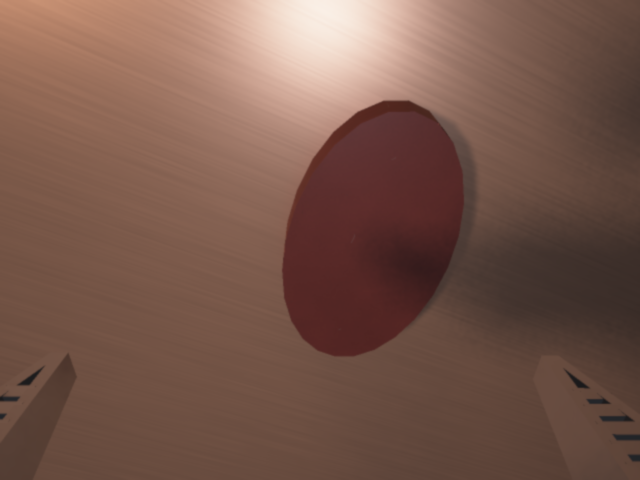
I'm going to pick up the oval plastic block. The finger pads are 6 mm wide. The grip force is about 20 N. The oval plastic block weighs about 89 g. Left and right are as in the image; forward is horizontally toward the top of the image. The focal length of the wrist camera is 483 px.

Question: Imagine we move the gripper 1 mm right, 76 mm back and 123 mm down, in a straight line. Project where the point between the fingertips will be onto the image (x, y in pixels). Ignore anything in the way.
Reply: (313, 286)

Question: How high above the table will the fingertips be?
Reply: -3 mm

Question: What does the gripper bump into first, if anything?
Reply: The oval plastic block

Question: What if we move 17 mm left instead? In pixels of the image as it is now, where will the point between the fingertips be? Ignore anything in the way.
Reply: (220, 367)

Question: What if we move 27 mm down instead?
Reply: (308, 280)

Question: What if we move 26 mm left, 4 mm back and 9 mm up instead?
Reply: (160, 421)
